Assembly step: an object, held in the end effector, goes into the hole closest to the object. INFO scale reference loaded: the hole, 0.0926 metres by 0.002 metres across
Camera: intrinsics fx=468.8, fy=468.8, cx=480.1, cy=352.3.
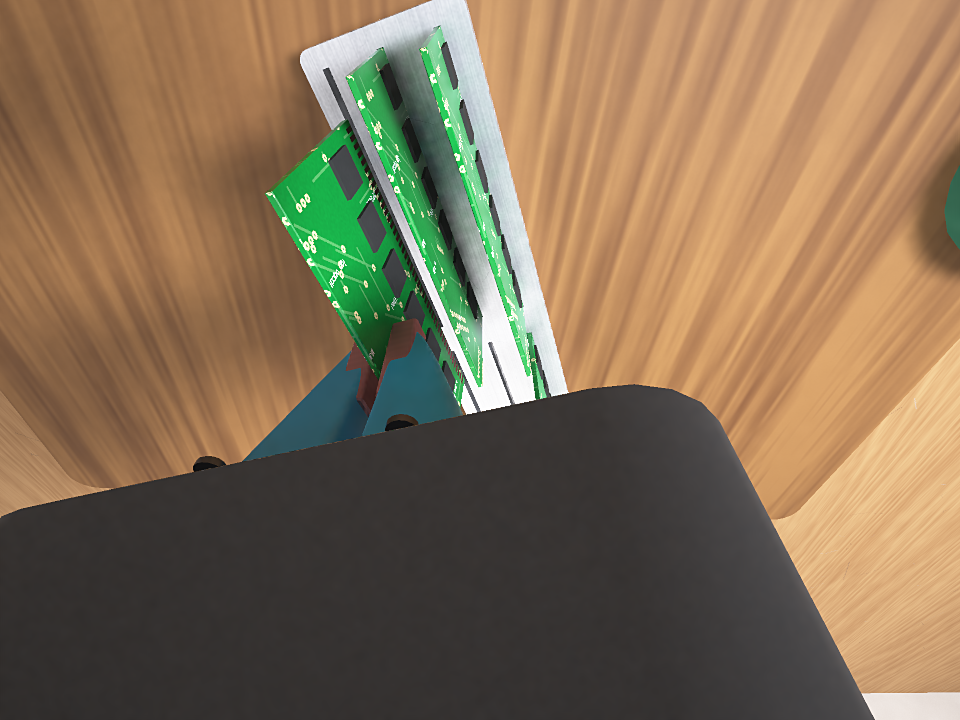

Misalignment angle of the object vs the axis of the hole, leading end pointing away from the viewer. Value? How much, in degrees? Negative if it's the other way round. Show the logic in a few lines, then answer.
If it were straight, the object would be seen about 31° from end-on
It's seen about 34° from end-on
Its rear end leans 34 - 31 = 3° away from the viewer, so its leading end points toward the viewer
Answer: -3
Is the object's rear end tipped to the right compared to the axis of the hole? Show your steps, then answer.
Leading end at [415, 275]
30 mm back along its center line: [393, 336]
If it were straight, that would be at [403, 334]
The difference has a component of 8.3 px to the left
At about 3.91 px/mm, that's 8.3 / 3.91 = 2.1 mm
Its rear end leans asin(2.1 / 30) = 4° that way, so its leading end points to the right
Answer: No
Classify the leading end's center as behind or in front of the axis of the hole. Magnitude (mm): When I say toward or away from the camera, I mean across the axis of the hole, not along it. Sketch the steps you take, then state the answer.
Leading end at [415, 275], hole at [393, 221]
Gap along the axis ≈ 22.7 mm
Pushed straight in, it lands at [422, 241]
Its miss has a component of 10.8 px away from the viewer
Scale that way ≈ 2.69 px/mm
Offset = 10.8 / 2.69 = 4.0 mm
Answer: Behind, 4.0 mm
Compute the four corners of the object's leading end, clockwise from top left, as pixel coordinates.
[346, 130], [352, 128], [462, 375], [458, 375]
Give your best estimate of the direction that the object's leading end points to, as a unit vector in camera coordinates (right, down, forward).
[0.08, -0.66, 0.75]
